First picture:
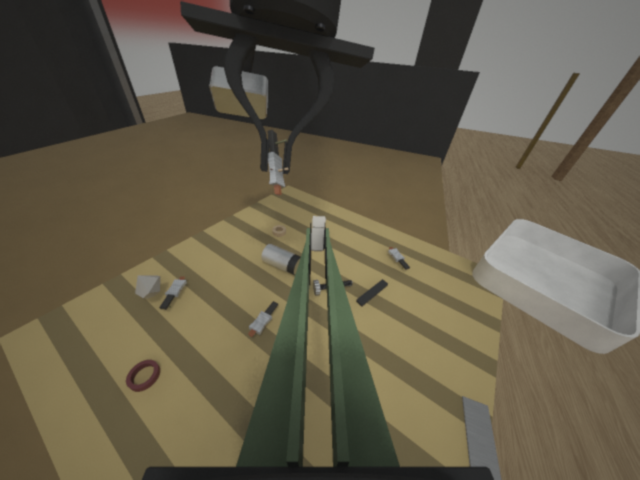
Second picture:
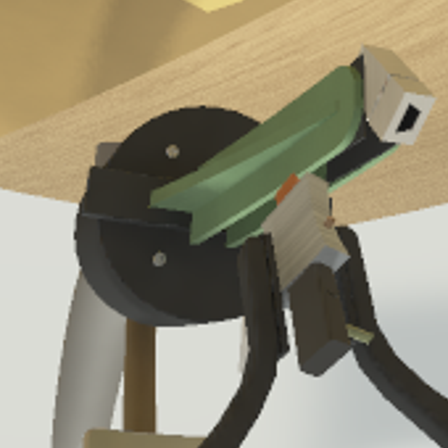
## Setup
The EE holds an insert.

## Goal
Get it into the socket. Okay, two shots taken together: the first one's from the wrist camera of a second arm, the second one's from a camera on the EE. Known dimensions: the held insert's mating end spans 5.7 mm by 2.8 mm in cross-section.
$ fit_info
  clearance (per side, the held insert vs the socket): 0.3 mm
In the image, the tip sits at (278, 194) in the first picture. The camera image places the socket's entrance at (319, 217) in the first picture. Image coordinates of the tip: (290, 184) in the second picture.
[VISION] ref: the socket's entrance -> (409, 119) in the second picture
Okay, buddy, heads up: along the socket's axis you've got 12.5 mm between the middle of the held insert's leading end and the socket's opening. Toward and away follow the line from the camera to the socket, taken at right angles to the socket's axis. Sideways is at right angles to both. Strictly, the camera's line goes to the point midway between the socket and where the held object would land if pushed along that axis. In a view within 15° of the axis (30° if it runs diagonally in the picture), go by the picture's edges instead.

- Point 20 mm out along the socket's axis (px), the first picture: (321, 189)
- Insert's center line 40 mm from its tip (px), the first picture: (272, 137)
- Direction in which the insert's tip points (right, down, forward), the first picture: [0.11, 0.99, -0.08]
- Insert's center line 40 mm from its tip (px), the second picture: (321, 339)
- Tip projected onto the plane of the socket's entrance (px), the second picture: (271, 147)
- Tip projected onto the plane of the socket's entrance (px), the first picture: (277, 212)
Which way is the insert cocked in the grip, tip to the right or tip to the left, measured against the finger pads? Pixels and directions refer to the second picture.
Right
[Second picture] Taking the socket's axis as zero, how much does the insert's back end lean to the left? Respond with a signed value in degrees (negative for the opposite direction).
6
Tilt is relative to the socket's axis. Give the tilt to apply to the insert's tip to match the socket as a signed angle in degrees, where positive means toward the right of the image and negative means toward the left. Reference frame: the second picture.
-6°
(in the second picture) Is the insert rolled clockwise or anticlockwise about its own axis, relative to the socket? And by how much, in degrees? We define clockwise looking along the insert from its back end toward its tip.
Unclear from this view: probably between 21° clockwise and 11° anticlockwise. A closer look or another angle would help.
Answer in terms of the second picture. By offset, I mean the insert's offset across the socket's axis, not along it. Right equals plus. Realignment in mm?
26.0 mm
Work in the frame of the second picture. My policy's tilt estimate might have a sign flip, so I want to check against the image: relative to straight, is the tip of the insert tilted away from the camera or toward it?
The tip is tilted away from the camera.
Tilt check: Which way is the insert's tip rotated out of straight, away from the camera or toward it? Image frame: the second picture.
The tip is rotated 8° away from the camera.
